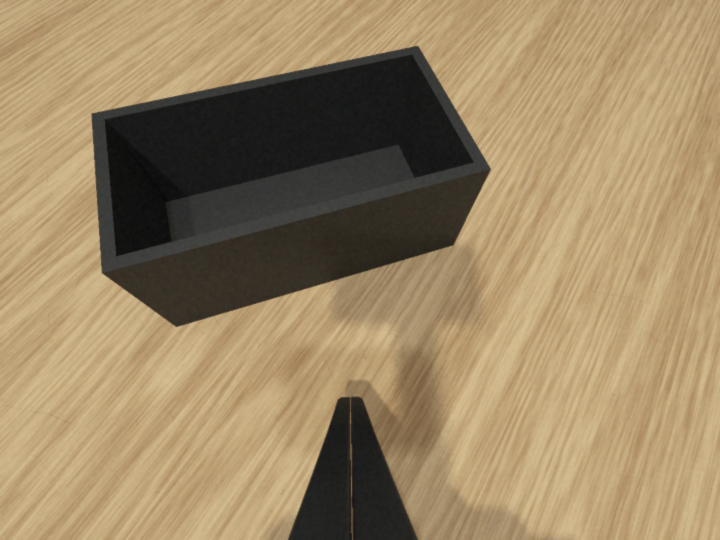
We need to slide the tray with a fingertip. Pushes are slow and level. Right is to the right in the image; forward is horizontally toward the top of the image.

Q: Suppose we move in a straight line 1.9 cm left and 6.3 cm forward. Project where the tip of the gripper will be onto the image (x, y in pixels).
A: [302, 227]

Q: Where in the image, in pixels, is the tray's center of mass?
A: [297, 195]

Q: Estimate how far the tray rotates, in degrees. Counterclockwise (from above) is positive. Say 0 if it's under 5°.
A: 0

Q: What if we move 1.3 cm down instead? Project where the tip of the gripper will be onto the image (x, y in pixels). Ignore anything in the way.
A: [350, 406]

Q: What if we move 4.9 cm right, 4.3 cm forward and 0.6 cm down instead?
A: [481, 282]
